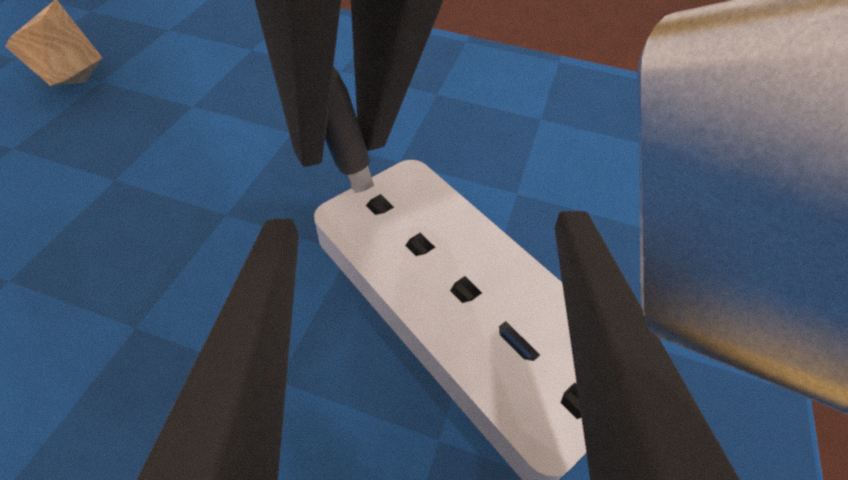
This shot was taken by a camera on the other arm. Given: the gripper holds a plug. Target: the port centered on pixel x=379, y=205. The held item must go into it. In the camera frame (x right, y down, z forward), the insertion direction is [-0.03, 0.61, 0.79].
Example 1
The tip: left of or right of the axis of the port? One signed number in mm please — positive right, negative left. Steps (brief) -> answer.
Tip at (360, 184), port at (379, 205)
Gap along the axis ≈ 5.6 mm
Pushed straight in, it lands at (361, 194)
Its miss has a component of 16.3 px left
Scale that way ≈ 2.74 px/mm
Offset = 16.3 / 2.74 = 5.9 mm
So: -5.9

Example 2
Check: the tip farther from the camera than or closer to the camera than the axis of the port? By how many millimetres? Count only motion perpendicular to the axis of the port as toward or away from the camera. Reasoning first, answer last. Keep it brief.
Tip at (360, 184), port at (379, 205)
Gap along the axis ≈ 5.6 mm
Pushed straight in, it lands at (361, 194)
Its miss has a component of 11.7 px farther from the camera
Scale that way ≈ 2.01 px/mm
Offset = 11.7 / 2.01 = 5.8 mm
So: 5.8 mm farther

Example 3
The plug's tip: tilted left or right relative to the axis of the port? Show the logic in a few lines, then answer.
Tip at (360, 184)
30 mm back along its center line: (337, 121)
If it were straight, that would be at (354, 116)
The difference has a component of 16.9 px left
At about 3.24 px/mm, that's 16.9 / 3.24 = 5.2 mm
Its rear end leans asin(5.2 / 30) = 10° that way, so its tip points right
So: Right

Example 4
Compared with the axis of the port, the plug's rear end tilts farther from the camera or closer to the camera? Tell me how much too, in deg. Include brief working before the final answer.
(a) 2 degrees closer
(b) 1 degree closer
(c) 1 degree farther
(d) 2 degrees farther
If it were straight, the plug would be seen about 45° from end-on
It's seen about 43° from end-on
Its rear end leans 45 - 43 = 2° closer to the camera, so its tip points farther from the camera
So: a
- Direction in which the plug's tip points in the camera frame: [0.13, 0.55, 0.82]
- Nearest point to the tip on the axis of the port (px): (378, 194)
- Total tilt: 10 degrees
